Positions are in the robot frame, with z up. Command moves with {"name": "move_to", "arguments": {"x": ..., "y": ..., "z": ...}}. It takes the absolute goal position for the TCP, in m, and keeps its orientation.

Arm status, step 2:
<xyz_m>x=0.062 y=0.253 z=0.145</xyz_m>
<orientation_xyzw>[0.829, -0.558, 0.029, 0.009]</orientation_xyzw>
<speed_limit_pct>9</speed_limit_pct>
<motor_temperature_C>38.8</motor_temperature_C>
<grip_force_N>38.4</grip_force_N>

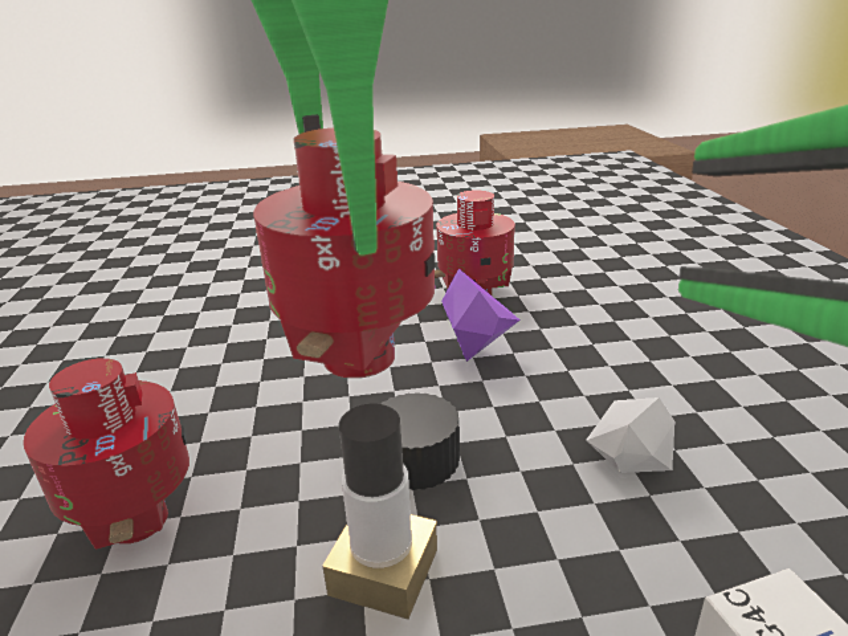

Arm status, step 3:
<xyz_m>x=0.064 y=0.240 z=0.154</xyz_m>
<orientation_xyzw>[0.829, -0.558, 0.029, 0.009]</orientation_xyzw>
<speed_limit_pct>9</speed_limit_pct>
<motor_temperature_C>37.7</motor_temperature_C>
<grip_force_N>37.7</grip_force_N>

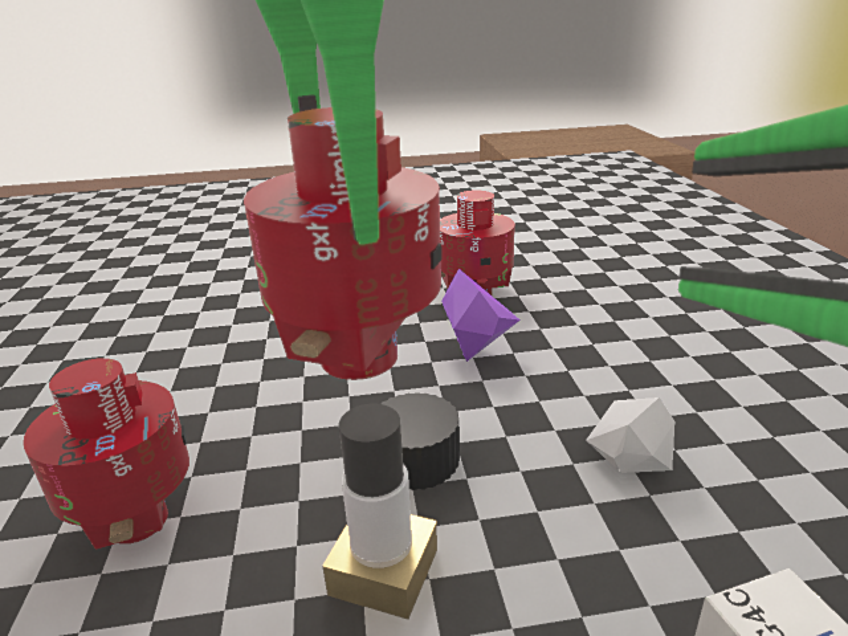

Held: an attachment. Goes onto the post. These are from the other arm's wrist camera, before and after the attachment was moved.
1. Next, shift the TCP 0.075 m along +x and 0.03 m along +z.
{"name": "move_to", "arguments": {"x": 0.139, "y": 0.240, "z": 0.184}}

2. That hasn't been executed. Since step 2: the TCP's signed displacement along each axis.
x=0.002 y=-0.013 z=0.009

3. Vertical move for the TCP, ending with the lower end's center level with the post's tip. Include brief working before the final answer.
Now at x=0.064 y=0.240 z=0.154
Move by x=0.000 y=0.000 z=-0.024
x: 0.064 + 0.000 = 0.064
y: 0.240 + 0.000 = 0.240
z: 0.154 - 0.024 = 0.130
Answer: {"name": "move_to", "arguments": {"x": 0.064, "y": 0.240, "z": 0.130}}

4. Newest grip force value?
37.7 N
